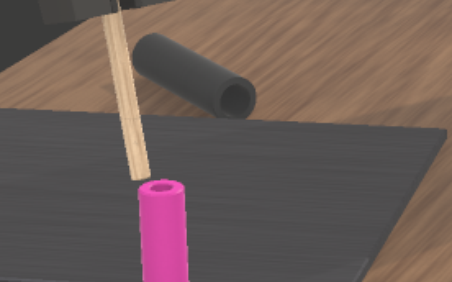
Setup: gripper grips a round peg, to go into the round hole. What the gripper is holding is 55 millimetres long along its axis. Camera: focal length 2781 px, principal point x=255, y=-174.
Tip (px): x=141, y=178
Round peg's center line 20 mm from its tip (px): x=125, y=91

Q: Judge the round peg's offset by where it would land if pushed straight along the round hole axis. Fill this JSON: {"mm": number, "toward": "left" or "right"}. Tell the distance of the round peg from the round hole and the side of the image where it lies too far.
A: {"mm": 4, "toward": "left"}
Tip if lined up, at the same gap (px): x=161, y=184
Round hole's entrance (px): x=161, y=187
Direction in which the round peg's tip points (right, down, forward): [0.18, 0.98, -0.02]

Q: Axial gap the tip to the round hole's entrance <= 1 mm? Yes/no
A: Yes

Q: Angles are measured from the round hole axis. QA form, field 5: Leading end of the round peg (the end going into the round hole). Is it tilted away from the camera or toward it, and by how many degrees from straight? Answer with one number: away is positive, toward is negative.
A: -14°

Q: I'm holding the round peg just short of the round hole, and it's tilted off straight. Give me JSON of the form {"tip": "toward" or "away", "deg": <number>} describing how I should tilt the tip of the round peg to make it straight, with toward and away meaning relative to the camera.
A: {"tip": "away", "deg": 14}

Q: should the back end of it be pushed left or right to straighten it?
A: right
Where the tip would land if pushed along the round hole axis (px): x=141, y=181
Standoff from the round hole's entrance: 1 mm

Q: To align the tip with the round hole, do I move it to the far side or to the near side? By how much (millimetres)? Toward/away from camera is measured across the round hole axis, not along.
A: Near side, 4 mm

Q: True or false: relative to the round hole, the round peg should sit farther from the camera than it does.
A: False
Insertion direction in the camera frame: [0.04, 0.98, 0.21]
